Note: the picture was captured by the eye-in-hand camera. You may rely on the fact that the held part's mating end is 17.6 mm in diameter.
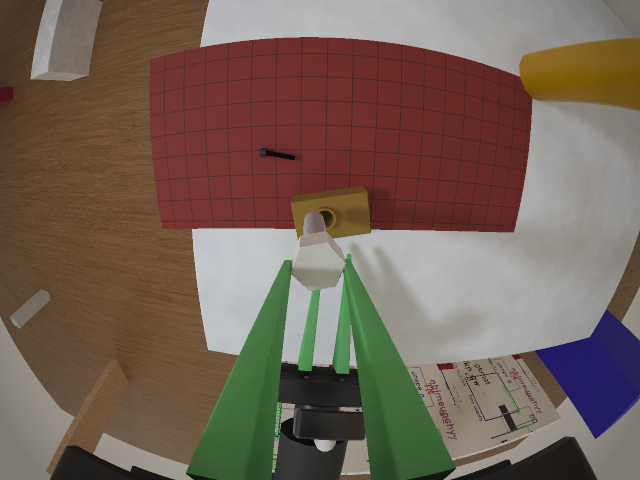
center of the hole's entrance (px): x=324, y=219
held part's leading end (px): x=314, y=221
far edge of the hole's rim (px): x=324, y=228
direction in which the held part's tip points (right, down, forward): [-0.04, -0.33, 0.94]
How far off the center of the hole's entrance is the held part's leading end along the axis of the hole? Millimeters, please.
Unclear at this size: probably 14 to 41 mm. A closer look would help.
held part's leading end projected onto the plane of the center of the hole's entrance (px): x=314, y=212
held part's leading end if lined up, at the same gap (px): x=325, y=229
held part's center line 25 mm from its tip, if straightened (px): x=313, y=231
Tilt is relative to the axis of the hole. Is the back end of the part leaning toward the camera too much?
Yes
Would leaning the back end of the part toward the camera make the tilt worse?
Yes
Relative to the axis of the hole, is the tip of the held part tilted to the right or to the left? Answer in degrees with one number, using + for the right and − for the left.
-2
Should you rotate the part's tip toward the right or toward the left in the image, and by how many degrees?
Toward the right, 2°
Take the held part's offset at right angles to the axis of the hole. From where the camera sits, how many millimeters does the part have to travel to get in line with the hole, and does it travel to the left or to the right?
9.7 mm, to the right
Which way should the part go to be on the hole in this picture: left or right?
right
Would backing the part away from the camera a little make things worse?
No
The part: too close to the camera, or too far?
Too close
